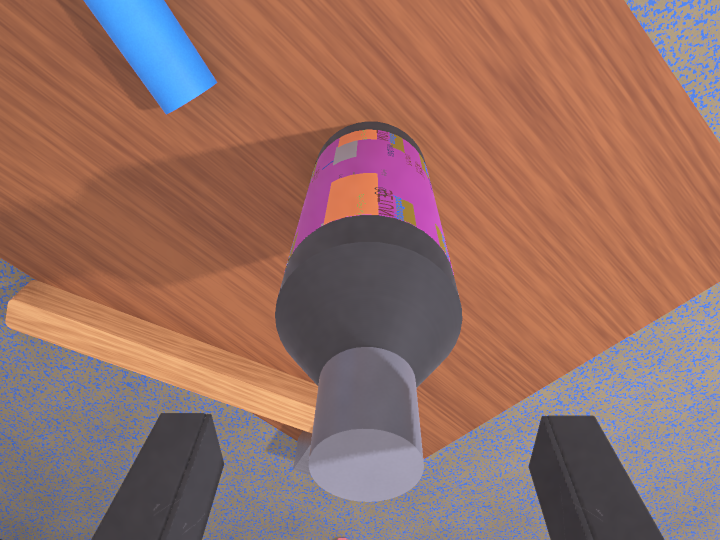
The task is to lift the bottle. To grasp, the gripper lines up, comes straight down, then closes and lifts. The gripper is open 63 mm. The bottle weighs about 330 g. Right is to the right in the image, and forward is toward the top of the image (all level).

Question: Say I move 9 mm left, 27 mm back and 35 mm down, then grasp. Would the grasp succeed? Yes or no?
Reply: Yes

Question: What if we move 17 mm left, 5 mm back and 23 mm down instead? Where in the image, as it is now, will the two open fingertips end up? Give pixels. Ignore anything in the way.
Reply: (178, 374) and (433, 375)

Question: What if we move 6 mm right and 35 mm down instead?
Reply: (276, 330) and (520, 330)

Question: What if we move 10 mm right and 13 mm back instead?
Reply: (275, 479) and (572, 482)
